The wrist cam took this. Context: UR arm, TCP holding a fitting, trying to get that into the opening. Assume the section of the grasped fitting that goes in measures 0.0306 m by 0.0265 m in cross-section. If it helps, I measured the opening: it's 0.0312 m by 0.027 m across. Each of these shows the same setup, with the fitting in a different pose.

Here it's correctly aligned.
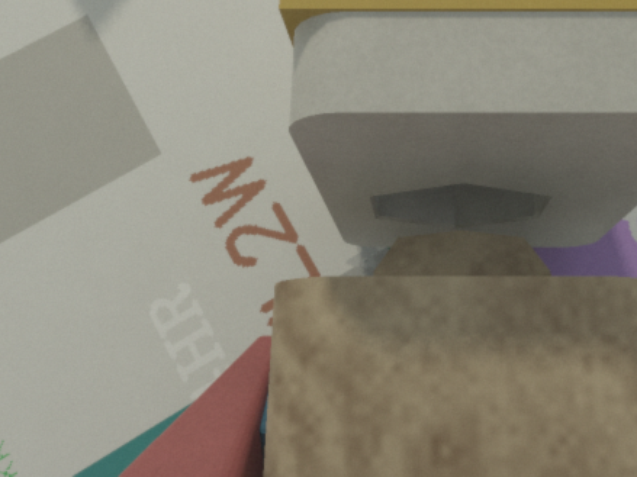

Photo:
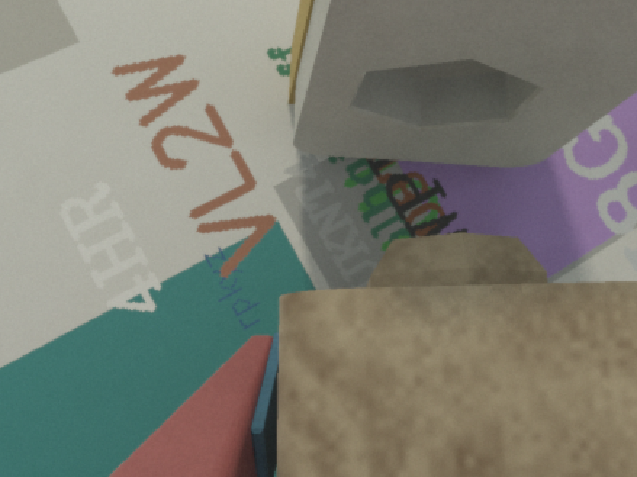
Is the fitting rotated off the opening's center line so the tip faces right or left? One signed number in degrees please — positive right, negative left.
-2.0
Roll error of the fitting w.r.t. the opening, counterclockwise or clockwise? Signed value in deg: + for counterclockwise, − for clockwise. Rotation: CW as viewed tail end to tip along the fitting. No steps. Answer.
7.0
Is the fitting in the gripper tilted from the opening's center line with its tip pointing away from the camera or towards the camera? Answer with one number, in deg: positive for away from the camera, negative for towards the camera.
-2.2
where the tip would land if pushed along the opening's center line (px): (449, 115)
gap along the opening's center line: 0.0218 m

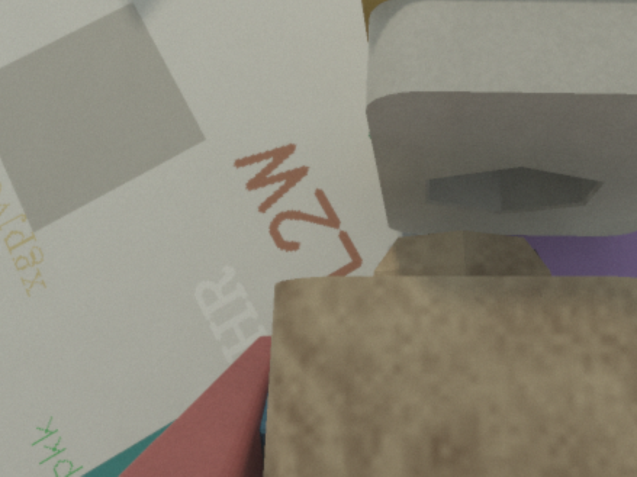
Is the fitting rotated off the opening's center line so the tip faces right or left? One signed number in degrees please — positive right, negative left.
-0.9
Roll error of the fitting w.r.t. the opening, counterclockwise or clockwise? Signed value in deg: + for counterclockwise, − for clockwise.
0.0
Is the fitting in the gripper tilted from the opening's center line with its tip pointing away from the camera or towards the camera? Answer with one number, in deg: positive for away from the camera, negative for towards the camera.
-0.1
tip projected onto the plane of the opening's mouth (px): (459, 189)
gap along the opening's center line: 0.0089 m

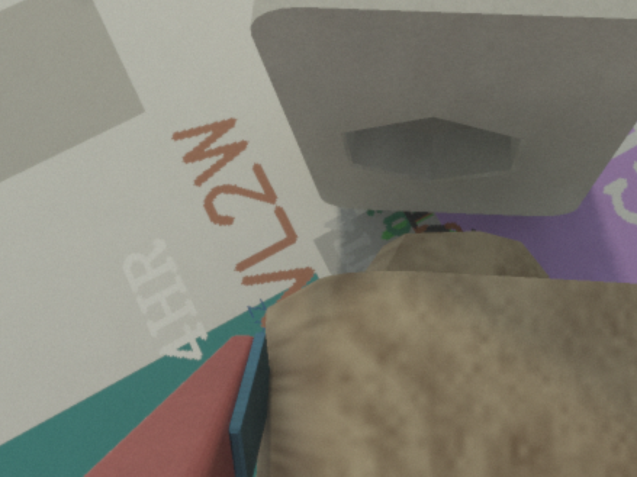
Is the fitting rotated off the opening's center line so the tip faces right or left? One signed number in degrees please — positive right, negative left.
-2.2
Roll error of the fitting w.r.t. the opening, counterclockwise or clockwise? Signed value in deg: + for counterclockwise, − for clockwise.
-20.3
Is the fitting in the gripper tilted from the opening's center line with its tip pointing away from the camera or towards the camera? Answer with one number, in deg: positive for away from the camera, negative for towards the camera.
-2.5
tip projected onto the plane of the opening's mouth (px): (453, 164)
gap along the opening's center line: 0.0135 m
